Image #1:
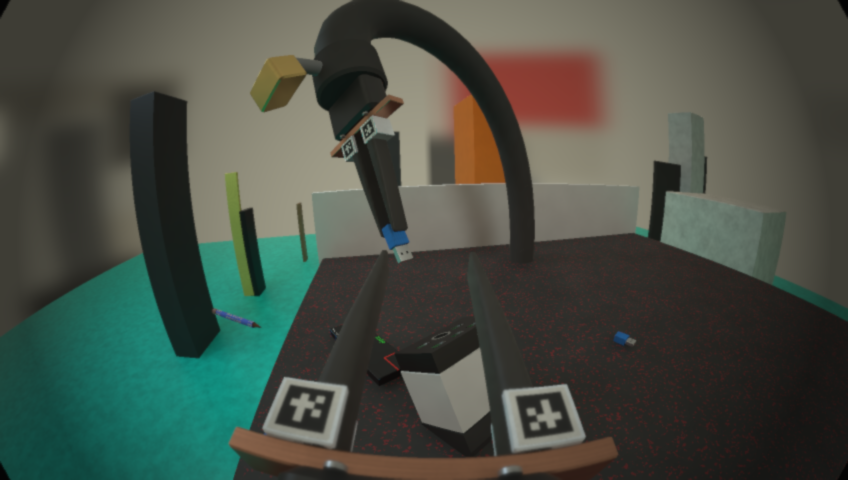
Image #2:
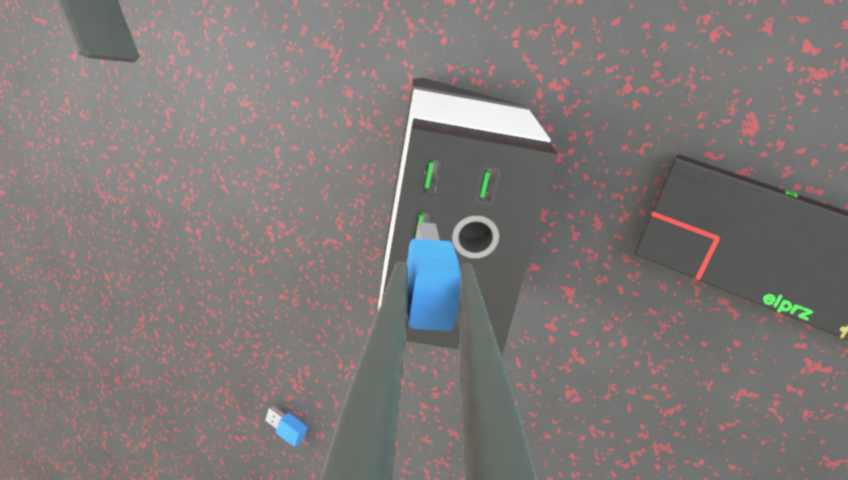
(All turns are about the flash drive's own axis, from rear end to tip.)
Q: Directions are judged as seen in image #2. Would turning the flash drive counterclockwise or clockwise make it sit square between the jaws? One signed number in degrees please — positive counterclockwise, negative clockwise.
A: 7
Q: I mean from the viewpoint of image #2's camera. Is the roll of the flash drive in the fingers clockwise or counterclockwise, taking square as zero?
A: Clockwise
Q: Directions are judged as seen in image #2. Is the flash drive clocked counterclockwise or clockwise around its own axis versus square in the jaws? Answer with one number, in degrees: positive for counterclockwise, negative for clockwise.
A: -7
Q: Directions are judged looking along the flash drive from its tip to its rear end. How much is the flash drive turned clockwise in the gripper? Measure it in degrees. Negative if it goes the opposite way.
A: -7
